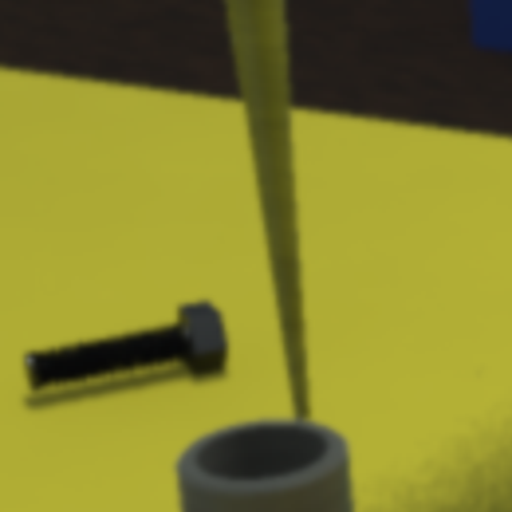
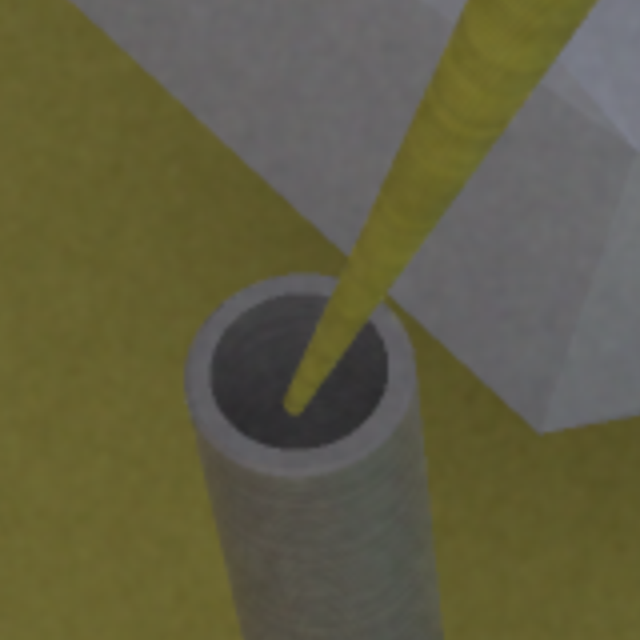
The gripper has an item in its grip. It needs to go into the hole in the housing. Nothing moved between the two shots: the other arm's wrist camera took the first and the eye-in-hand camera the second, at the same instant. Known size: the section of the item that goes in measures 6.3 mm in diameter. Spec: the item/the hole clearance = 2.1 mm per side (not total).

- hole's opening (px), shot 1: (262, 451)
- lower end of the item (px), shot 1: (302, 419)
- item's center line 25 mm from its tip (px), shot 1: (267, 111)
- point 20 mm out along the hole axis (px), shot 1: (238, 218)
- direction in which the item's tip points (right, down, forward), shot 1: [0.11, 0.99, 0.01]
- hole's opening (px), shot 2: (299, 370)
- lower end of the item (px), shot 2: (293, 404)
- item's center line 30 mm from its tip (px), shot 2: (444, 145)
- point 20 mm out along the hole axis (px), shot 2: (268, 189)
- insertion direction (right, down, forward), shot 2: [0.01, 0.45, 0.89]
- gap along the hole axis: 2.3 mm
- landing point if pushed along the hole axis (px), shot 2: (296, 422)
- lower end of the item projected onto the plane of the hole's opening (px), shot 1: (305, 445)

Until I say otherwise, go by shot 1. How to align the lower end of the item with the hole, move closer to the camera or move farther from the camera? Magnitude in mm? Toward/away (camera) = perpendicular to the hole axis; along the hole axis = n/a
closer, 0.4 mm

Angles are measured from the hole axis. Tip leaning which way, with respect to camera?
Toward the camera.

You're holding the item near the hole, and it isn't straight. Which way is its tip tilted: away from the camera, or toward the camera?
toward

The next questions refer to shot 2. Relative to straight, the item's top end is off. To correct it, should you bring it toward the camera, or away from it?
away
